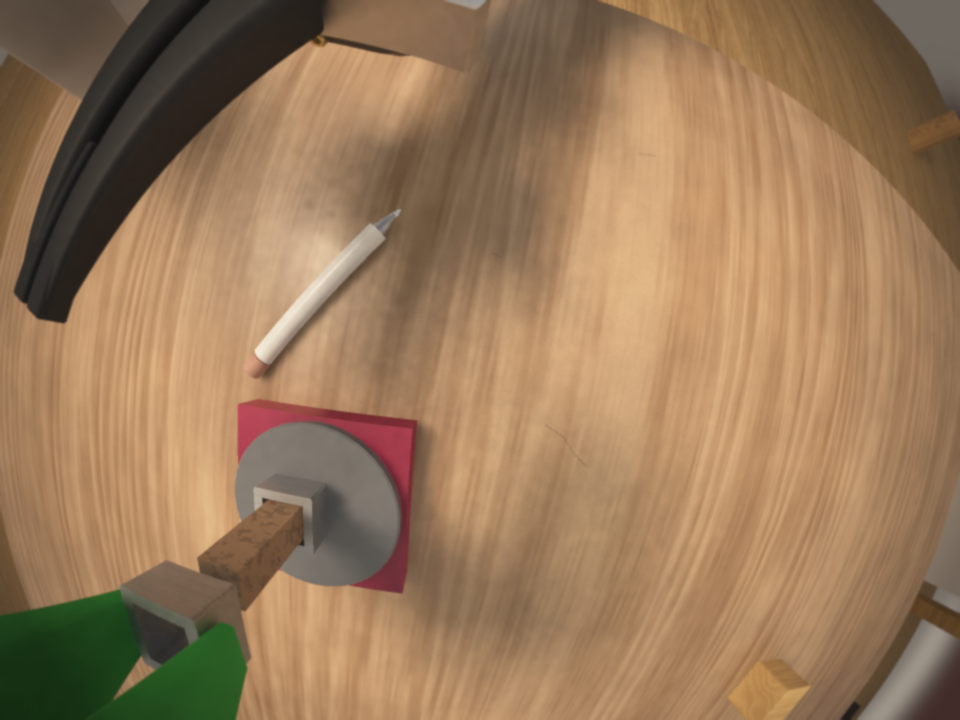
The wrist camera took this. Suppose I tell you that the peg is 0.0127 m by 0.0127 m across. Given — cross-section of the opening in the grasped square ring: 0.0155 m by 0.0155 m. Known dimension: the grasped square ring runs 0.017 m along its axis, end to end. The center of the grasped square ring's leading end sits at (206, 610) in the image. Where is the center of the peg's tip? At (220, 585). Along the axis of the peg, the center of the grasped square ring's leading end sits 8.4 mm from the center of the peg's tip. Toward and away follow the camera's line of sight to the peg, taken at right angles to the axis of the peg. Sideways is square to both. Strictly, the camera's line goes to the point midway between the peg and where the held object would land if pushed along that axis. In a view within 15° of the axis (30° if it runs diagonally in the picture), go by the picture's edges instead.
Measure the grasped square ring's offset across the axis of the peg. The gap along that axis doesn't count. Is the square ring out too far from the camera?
Yes
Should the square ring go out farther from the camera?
No
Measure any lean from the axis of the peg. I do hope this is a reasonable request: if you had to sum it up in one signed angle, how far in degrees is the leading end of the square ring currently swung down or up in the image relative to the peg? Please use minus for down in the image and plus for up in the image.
-4.9°
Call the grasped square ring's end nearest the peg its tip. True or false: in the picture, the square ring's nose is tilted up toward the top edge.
False
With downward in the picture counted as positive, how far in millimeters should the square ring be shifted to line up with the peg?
-1.8 mm
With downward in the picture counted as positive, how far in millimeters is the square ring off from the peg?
+1.8 mm
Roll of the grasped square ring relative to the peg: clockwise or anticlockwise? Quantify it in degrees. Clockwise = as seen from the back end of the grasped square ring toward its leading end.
2.8 deg anticlockwise
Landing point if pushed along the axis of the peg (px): (222, 593)
